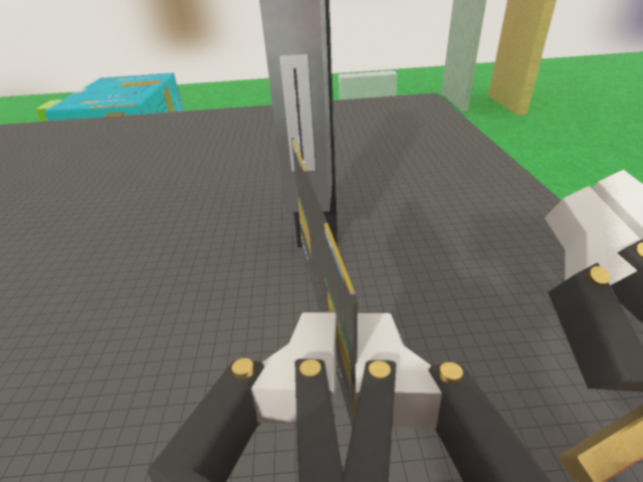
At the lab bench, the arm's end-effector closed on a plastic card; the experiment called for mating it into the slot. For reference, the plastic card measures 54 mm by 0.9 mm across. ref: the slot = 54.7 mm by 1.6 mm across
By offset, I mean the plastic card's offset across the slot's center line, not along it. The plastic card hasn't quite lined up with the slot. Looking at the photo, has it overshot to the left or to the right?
It has overshot to the right.
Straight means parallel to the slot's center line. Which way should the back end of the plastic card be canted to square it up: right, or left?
It should be canted left.
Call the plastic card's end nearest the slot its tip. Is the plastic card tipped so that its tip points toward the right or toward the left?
Its tip points toward the left.
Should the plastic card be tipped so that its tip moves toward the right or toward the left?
Its tip should move toward the right.
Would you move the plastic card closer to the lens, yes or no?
Yes
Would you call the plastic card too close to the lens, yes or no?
No
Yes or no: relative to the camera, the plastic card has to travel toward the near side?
Yes
